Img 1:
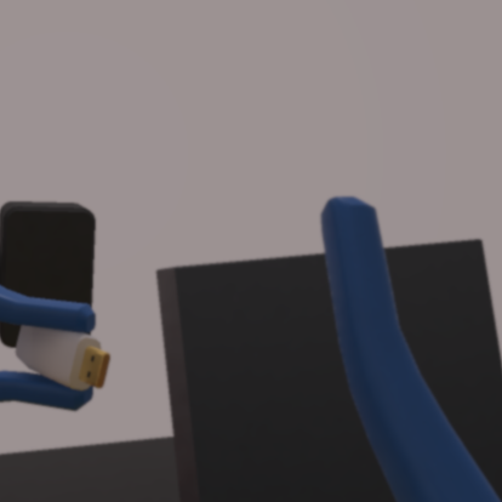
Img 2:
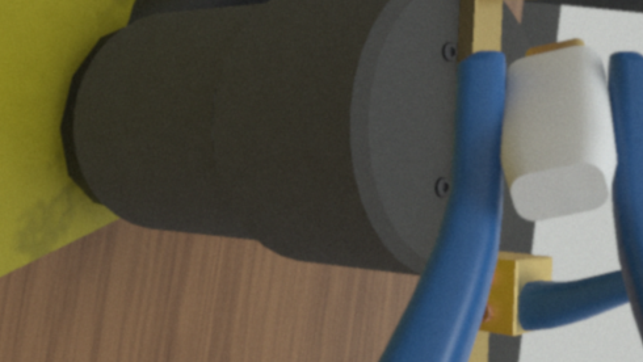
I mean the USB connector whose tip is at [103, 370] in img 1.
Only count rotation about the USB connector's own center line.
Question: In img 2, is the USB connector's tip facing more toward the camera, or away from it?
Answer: Away
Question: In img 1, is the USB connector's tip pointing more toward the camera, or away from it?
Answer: Toward
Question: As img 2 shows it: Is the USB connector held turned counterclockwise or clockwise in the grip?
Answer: Counterclockwise
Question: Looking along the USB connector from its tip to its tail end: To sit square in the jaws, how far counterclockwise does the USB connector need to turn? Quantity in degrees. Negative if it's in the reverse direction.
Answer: 15
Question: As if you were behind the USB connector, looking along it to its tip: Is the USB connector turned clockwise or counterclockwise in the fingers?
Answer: Counterclockwise
